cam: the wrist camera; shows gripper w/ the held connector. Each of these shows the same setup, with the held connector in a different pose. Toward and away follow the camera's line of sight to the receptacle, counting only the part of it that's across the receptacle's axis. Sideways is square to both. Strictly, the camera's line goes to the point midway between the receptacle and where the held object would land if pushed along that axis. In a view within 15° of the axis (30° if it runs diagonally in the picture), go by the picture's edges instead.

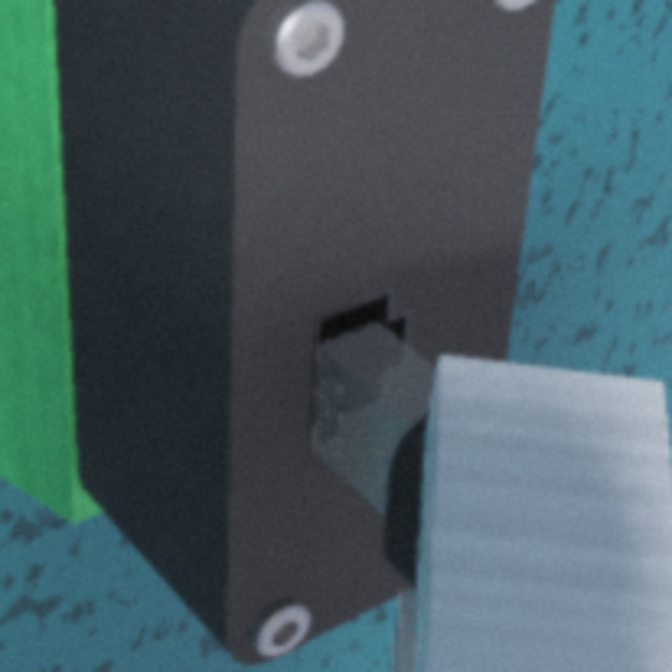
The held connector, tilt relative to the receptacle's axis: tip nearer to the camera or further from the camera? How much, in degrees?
further, 2°
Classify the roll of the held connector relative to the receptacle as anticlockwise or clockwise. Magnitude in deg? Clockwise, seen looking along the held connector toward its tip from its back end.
clockwise, 1°
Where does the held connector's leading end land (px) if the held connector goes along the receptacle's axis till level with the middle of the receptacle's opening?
(339, 380)

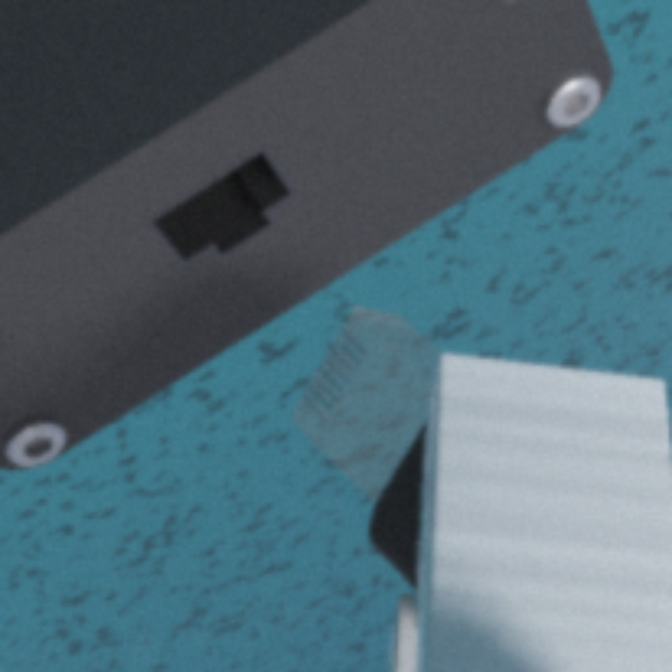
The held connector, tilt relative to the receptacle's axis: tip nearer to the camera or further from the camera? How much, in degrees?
further, 1°
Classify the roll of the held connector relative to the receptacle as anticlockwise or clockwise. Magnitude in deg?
anticlockwise, 28°
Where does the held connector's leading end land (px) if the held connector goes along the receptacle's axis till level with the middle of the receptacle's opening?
(234, 179)

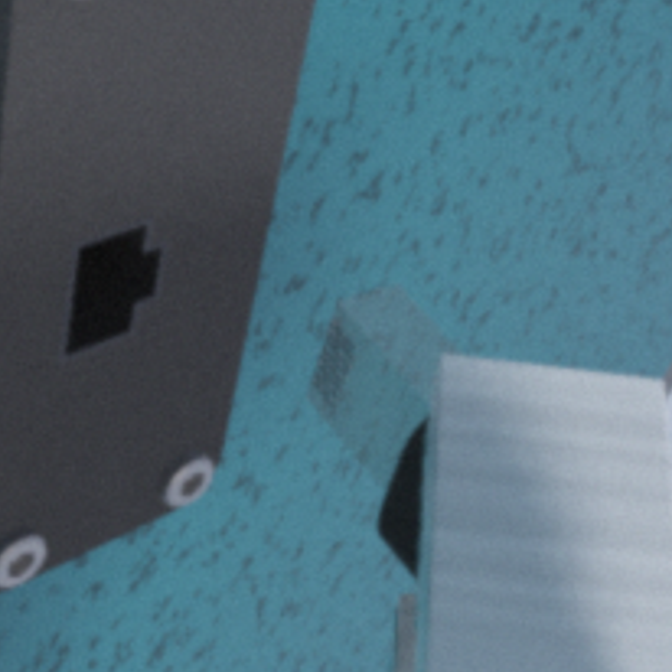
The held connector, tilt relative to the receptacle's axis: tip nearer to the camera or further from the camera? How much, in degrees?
further, 1°
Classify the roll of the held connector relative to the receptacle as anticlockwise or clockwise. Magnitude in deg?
clockwise, 1°
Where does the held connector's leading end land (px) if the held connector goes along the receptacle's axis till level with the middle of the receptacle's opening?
(211, 220)

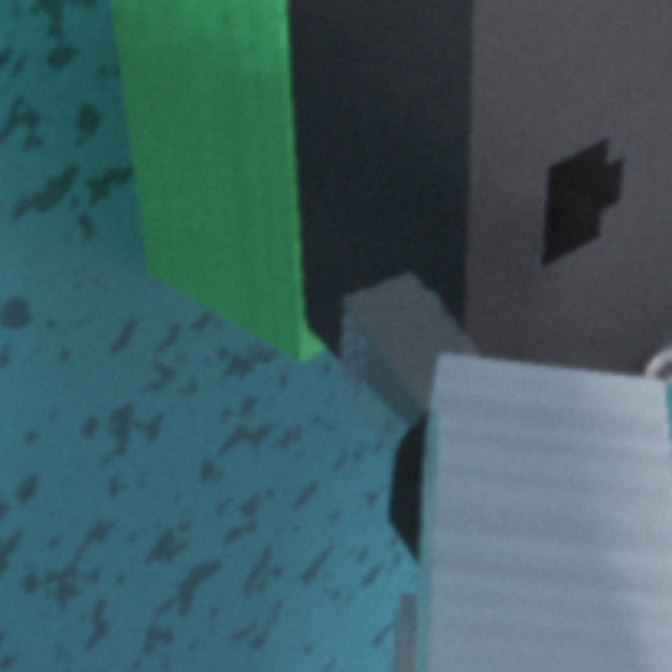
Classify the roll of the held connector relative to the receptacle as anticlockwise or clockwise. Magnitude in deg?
clockwise, 1°
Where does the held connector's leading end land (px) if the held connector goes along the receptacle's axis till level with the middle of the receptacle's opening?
(365, 318)

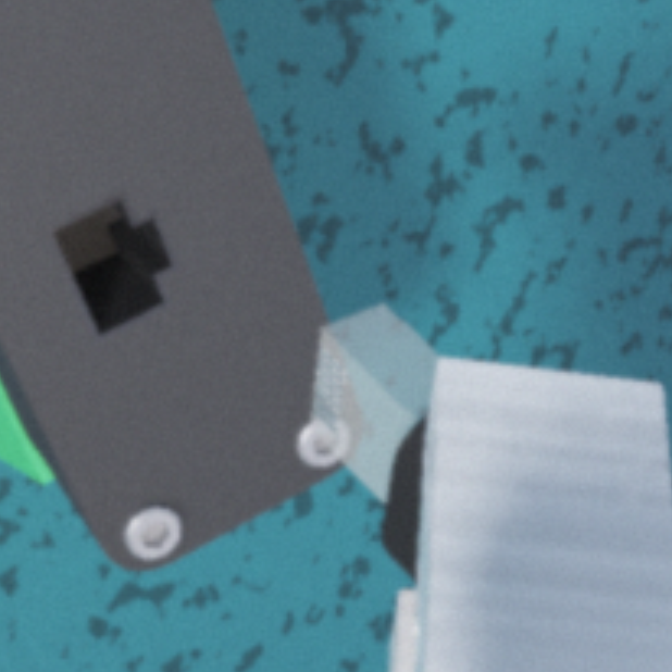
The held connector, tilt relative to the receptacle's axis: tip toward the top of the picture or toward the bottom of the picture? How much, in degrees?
up, 16°
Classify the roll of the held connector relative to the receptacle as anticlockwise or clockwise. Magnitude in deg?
clockwise, 16°
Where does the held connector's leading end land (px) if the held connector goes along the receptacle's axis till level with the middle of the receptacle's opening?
(214, 240)

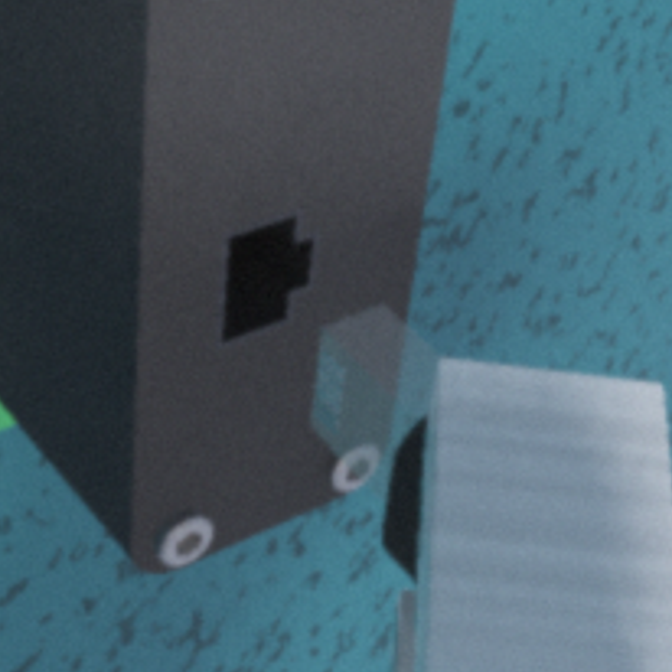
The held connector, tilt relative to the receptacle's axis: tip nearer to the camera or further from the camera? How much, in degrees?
0°
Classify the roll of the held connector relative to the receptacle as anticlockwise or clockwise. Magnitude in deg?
0°
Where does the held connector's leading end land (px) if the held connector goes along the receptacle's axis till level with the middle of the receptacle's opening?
(258, 279)

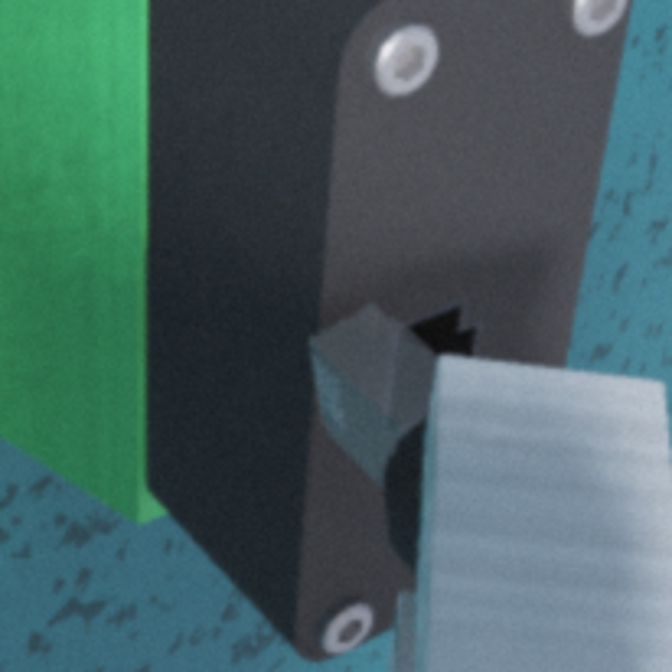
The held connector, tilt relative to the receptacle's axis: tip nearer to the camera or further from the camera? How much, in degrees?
nearer, 2°
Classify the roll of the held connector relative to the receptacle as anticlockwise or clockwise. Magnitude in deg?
anticlockwise, 13°
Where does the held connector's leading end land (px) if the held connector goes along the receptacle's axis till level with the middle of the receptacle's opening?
(340, 360)

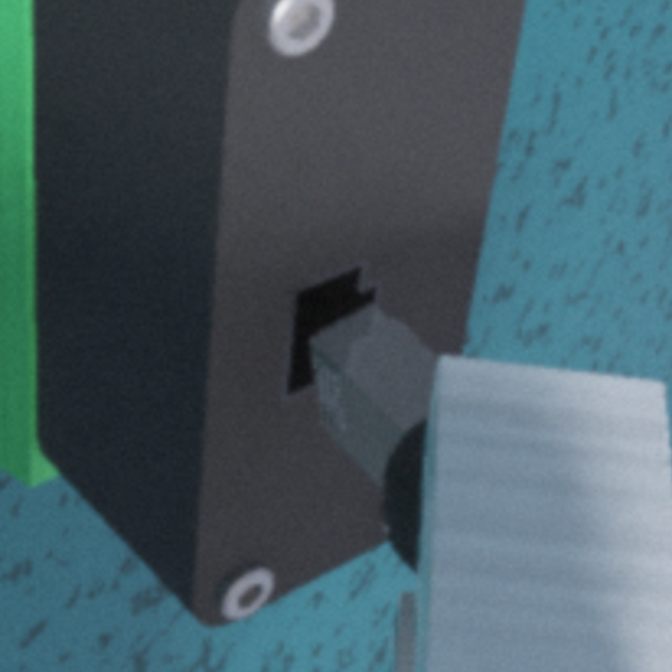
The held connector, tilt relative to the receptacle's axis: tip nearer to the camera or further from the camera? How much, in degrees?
further, 2°
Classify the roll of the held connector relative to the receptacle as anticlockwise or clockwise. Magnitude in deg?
anticlockwise, 13°
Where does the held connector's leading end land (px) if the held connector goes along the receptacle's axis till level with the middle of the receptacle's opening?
(305, 328)
